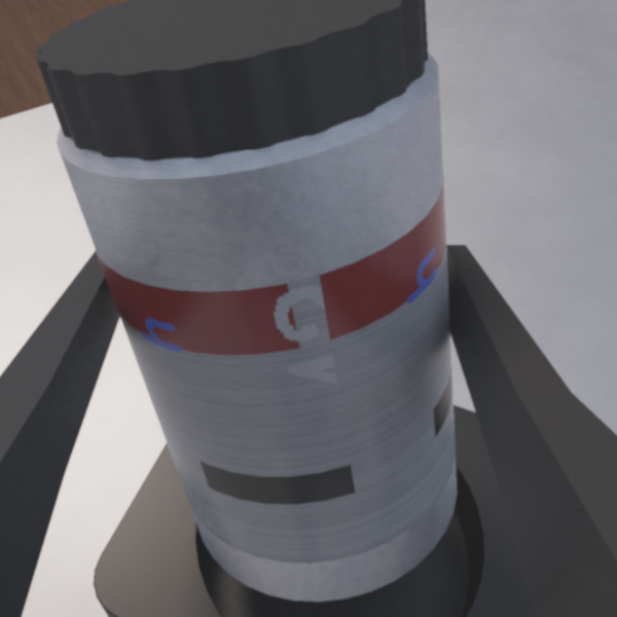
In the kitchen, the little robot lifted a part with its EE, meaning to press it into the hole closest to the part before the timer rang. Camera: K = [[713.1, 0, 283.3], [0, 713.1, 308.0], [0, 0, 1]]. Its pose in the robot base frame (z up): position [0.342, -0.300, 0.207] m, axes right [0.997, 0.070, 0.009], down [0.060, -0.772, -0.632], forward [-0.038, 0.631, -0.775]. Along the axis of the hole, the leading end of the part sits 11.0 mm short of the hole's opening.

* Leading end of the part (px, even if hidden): x=324, y=487

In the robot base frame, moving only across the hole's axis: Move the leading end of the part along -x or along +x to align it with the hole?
+x
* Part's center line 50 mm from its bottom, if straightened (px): x=337, y=377
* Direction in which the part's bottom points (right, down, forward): [0.17, 0.81, 0.57]

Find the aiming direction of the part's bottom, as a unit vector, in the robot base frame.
[0.19, -0.25, -0.95]
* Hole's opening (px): x=339, y=524

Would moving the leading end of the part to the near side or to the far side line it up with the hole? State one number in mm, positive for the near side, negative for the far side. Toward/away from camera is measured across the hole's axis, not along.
4.3

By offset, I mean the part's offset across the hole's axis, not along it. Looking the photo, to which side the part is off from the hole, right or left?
Left

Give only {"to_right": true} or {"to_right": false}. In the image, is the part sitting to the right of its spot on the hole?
{"to_right": false}

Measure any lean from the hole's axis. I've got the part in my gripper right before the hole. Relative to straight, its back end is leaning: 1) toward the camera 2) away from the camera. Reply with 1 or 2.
2

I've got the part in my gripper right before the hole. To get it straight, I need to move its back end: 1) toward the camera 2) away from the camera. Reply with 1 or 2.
1

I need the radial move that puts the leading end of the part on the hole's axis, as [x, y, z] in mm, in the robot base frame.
[4.6, -4.9, 0.0]
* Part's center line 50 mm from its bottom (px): x=292, y=331

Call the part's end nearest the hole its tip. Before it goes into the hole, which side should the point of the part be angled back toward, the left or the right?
It should be angled back toward the left.

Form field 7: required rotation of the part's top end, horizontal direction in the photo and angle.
Right, 13°
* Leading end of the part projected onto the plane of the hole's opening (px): x=322, y=505
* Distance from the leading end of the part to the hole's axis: 6.7 mm
